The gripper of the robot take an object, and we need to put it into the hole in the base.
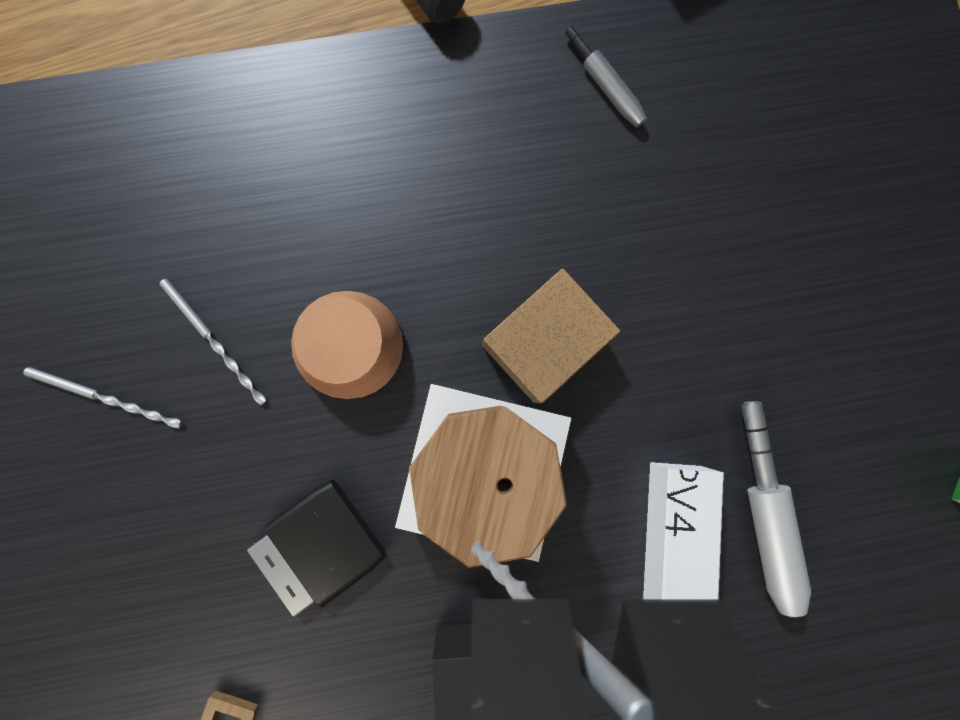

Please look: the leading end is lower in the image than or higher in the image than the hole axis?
Lower
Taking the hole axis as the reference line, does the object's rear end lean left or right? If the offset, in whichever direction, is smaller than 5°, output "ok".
Right
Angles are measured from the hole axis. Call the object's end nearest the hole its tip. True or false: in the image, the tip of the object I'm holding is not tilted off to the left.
False
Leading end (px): (476, 546)
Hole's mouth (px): (505, 486)
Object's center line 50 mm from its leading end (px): (613, 687)
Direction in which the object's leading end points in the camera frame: [-0.29, 0.05, 0.96]
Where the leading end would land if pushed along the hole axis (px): (474, 513)
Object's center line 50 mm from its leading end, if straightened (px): (487, 691)
